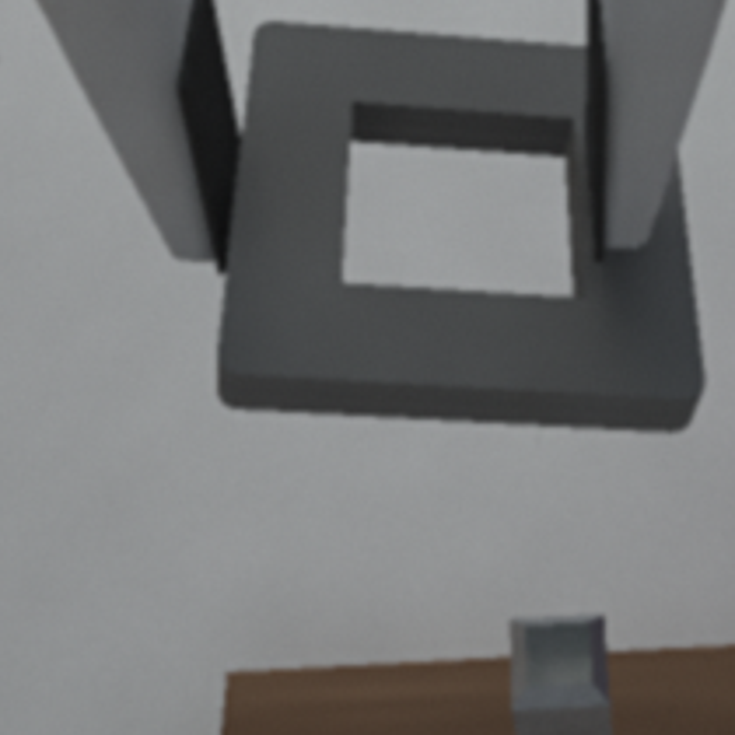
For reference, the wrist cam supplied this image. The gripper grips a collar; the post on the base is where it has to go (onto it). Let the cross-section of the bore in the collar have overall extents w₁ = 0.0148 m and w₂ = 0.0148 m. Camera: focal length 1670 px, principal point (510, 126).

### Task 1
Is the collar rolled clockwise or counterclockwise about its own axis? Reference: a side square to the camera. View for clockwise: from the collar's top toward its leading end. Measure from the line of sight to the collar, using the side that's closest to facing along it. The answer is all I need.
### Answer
counterclockwise
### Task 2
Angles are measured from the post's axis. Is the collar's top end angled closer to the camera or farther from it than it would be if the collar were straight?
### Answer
It's angled closer to the camera.
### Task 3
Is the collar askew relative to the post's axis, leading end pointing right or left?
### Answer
left
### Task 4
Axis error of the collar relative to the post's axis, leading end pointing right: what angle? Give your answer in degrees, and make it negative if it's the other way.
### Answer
-11
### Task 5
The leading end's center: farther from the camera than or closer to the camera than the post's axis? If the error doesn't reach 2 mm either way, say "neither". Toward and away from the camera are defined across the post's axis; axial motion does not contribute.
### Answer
farther
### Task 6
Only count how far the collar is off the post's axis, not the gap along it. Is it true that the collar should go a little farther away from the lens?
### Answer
No
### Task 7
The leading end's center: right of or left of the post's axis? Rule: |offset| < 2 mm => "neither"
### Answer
left
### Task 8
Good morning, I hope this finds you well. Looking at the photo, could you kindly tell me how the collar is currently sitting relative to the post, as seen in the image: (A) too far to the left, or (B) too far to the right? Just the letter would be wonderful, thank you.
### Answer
A
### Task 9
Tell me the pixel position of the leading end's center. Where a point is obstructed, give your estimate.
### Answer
(457, 235)
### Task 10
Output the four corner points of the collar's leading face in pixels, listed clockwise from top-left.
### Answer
(253, 60), (655, 91), (693, 437), (214, 411)
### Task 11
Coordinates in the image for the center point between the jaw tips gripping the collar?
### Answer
(412, 205)
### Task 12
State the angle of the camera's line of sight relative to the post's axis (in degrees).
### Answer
26 degrees
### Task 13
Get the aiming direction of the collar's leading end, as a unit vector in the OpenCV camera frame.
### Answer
[-0.13, 0.67, 0.73]
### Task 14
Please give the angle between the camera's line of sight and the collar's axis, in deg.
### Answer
39 degrees
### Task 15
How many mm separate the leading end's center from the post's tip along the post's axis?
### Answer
14.8 mm
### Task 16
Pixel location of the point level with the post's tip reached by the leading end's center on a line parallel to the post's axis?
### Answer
(476, 366)
